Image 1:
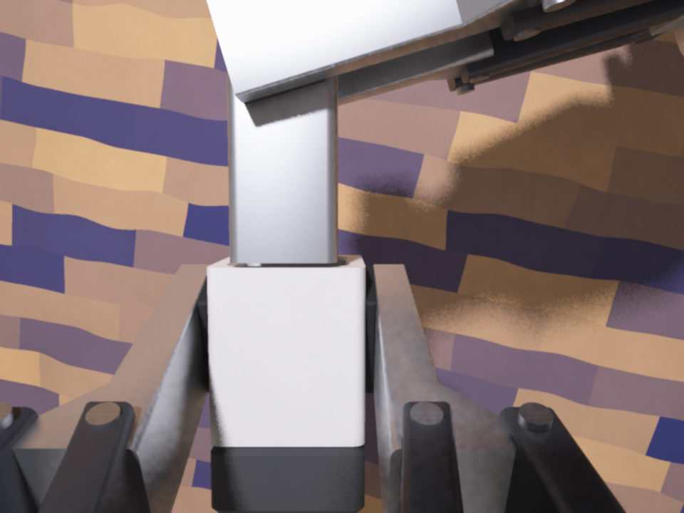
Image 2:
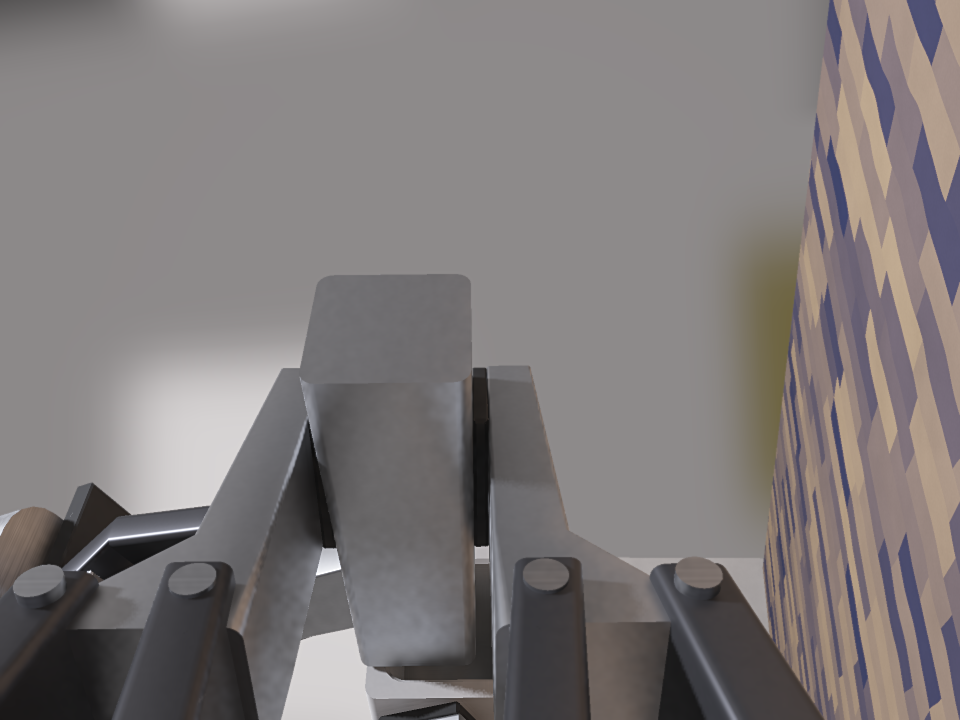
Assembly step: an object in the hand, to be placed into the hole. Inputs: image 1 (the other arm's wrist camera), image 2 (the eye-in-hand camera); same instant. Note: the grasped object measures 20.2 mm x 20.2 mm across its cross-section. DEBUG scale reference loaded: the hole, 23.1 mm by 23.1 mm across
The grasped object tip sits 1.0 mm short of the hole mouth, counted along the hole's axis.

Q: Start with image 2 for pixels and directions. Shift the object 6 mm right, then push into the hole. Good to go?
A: Yes. It's already straight, so go ahead.
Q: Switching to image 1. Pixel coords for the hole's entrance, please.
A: (291, 260)
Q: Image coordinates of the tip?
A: (287, 258)
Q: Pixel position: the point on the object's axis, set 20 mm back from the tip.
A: (286, 158)
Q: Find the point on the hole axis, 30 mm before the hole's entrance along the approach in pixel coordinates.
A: (290, 116)
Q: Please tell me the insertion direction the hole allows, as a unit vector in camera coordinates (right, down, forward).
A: [0.00, 1.00, 0.08]
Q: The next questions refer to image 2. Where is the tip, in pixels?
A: (419, 612)
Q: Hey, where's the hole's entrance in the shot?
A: (453, 616)
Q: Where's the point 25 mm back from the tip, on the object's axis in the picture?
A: (411, 533)
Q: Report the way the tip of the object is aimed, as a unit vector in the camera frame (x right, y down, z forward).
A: [0.00, 0.72, 0.69]
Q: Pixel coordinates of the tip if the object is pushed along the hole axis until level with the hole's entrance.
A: (420, 615)
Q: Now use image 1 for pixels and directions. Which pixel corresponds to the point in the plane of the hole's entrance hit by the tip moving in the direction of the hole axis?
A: (287, 263)
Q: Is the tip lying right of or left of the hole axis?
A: Left
